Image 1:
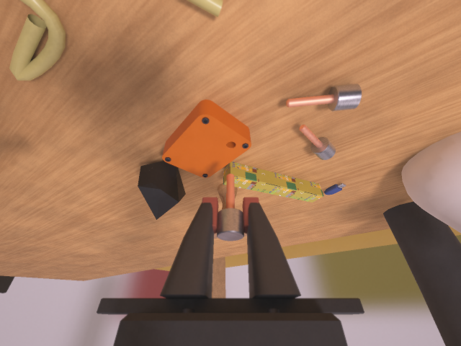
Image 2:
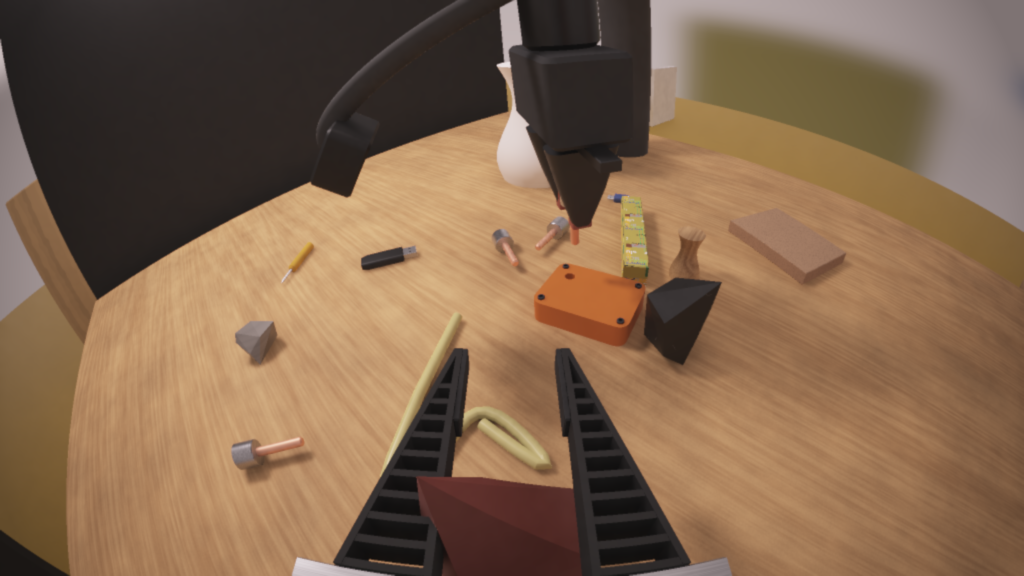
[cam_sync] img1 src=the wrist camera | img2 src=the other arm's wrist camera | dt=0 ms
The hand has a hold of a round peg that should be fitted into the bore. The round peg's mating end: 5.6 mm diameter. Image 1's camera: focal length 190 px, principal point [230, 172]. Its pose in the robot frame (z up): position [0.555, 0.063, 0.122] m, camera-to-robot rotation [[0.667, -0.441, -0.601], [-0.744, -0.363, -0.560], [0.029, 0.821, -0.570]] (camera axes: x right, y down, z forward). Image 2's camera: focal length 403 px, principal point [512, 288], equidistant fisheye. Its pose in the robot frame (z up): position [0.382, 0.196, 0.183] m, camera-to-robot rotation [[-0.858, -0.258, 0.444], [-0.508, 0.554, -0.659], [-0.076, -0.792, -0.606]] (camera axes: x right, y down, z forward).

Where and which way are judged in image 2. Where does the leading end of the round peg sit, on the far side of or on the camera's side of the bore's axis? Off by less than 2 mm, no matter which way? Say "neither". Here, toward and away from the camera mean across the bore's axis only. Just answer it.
neither

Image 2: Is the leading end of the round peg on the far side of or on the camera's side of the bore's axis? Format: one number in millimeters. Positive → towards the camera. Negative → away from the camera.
0.3

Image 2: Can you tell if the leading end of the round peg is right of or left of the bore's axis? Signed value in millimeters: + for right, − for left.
3.2

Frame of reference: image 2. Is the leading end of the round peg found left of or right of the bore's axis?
Right

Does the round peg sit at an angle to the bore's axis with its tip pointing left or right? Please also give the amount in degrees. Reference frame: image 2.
Right, 2 degrees
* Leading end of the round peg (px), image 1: [230, 175]
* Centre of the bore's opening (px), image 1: [231, 145]
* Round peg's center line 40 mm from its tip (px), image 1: [230, 227]
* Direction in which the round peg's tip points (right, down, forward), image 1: [0.00, -0.79, 0.61]
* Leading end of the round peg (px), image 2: [575, 243]
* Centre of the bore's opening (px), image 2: [570, 276]
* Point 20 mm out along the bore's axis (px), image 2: [570, 252]
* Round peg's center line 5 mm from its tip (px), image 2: [574, 237]
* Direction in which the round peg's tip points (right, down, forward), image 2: [0.12, 0.76, 0.63]
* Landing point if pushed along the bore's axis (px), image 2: [574, 276]
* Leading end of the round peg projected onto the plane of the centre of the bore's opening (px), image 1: [229, 147]

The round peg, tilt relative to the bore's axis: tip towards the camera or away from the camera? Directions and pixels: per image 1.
Away

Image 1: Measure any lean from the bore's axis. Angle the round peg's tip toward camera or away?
toward
